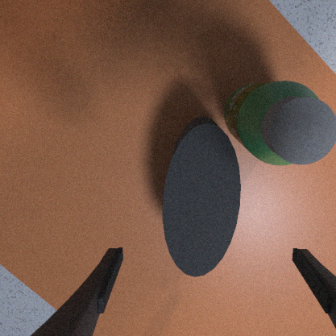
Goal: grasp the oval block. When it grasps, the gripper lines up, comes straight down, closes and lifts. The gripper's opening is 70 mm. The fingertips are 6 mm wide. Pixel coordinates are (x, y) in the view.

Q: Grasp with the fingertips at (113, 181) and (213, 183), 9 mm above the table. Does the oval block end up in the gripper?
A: No
